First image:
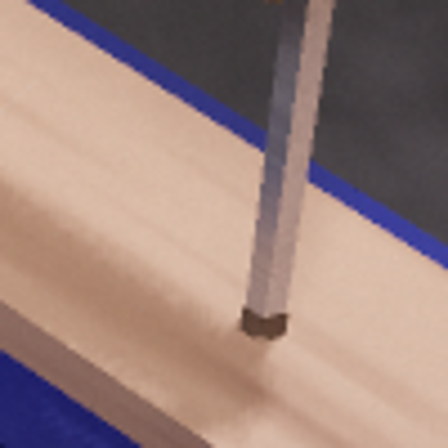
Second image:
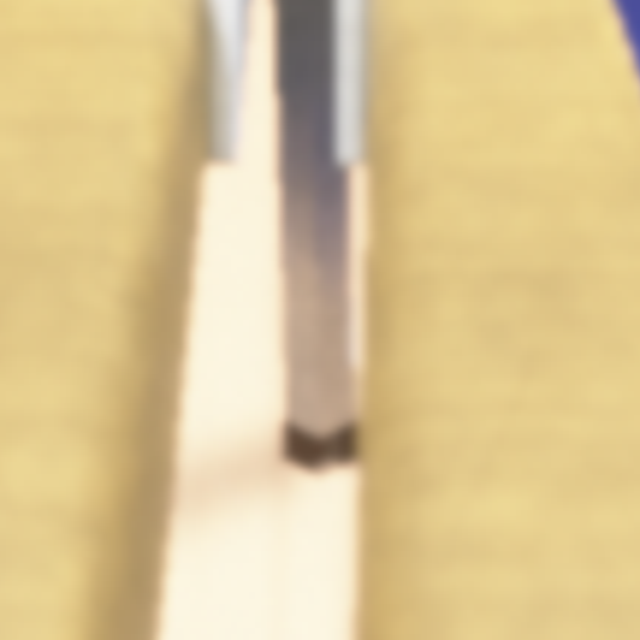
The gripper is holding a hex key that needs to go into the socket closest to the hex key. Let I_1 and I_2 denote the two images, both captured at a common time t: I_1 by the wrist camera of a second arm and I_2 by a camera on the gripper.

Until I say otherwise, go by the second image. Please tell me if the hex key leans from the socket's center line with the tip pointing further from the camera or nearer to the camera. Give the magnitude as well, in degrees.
0 degrees
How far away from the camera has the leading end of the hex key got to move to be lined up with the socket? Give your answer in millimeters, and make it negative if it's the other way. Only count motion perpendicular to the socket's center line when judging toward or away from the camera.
0
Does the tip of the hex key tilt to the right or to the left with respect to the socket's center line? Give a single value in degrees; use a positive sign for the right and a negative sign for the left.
0
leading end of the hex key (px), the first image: (266, 301)
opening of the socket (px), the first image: (263, 322)
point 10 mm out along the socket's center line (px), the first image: (275, 239)
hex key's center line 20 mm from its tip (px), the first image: (292, 122)
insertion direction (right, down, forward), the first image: [-0.07, 0.48, 0.87]
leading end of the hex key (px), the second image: (320, 406)
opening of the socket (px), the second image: (320, 440)
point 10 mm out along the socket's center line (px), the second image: (317, 308)
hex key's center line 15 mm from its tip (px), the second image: (315, 200)
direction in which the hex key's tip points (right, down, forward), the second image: [0.00, 0.71, 0.70]
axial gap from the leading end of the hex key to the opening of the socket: 3 mm
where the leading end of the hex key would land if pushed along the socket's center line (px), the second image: (321, 440)
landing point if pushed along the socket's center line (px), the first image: (263, 322)
